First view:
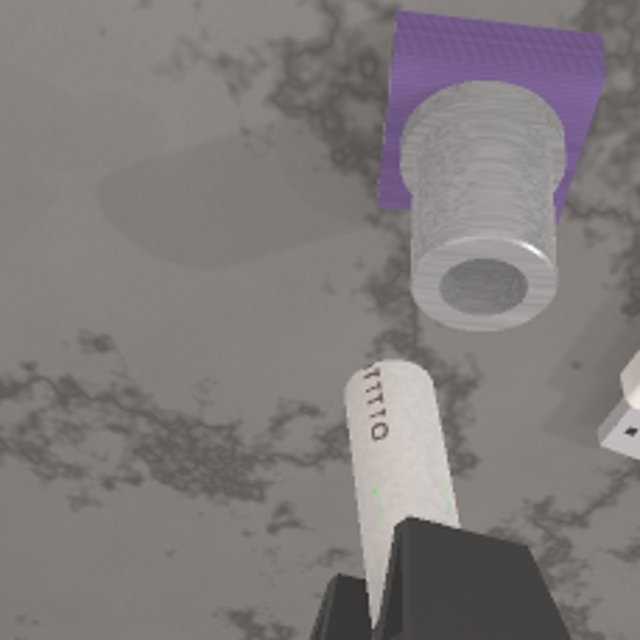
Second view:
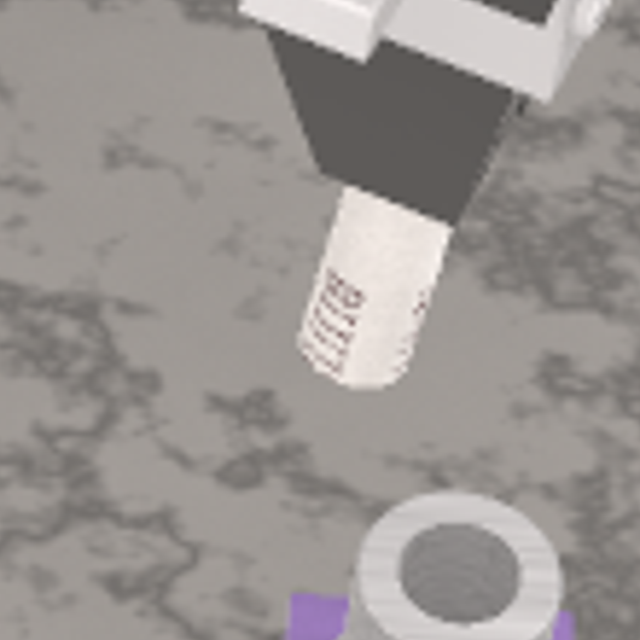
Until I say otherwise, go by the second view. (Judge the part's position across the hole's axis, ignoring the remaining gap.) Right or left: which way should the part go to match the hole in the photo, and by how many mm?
Right, 13.8 mm
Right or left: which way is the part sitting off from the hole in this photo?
left
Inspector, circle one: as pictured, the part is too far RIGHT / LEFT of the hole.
Left
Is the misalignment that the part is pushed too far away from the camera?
Yes
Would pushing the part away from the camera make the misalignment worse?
Yes
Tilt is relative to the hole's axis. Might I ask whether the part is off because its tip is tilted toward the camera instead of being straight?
Yes
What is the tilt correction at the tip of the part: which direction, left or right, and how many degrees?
Right, 6°
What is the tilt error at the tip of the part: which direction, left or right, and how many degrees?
Left, 6°
